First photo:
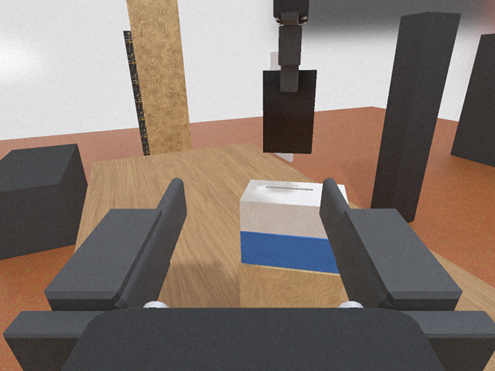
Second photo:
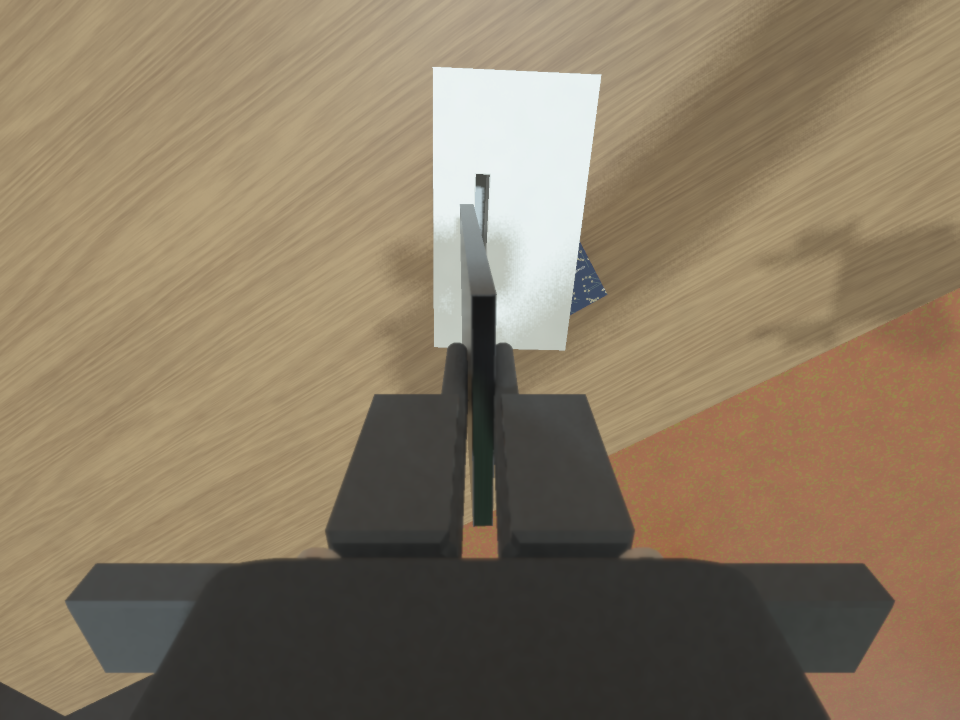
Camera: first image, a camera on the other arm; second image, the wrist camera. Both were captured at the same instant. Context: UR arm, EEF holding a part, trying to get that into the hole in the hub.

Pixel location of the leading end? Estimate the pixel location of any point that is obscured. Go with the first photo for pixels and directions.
[287, 152]
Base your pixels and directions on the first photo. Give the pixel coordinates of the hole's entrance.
[288, 188]
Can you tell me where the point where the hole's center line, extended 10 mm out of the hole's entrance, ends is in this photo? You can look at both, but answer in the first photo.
[289, 180]
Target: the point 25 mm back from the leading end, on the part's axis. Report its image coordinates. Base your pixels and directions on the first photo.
[287, 130]
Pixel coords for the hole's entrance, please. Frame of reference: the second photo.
[480, 243]
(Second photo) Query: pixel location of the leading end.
[467, 283]
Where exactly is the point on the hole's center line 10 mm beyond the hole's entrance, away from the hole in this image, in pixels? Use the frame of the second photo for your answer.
[480, 250]
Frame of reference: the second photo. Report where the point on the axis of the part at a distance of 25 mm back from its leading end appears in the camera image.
[470, 309]
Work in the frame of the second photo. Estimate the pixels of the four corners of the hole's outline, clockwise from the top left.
[475, 174], [489, 174], [483, 305], [471, 304]
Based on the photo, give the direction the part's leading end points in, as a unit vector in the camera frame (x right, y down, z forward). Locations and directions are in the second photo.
[-0.06, -0.46, 0.89]
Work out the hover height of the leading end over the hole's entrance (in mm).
40.2 mm
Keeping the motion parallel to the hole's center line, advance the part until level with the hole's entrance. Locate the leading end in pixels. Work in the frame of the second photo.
[467, 252]
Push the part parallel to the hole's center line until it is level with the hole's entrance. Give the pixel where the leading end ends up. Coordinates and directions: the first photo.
[286, 186]
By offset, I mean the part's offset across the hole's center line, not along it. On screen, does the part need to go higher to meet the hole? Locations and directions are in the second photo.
Yes
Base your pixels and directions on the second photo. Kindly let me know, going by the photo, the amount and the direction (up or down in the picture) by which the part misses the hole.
Down, 3.5 mm
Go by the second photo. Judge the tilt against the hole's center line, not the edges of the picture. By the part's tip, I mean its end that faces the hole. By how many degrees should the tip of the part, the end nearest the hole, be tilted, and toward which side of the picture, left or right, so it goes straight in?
2.0° to the right
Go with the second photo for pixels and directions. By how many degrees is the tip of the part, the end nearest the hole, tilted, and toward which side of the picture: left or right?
2.0° to the left
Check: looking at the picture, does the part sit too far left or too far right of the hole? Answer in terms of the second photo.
Too far left
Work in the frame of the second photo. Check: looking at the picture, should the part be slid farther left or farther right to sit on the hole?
Farther right
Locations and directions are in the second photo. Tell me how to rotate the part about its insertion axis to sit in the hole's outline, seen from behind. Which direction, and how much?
Clockwise, 2.2 degrees
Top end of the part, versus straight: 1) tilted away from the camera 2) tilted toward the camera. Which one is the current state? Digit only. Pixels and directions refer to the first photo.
2
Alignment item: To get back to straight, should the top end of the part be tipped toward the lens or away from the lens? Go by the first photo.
The top end should be tipped 2.0° away from the lens.
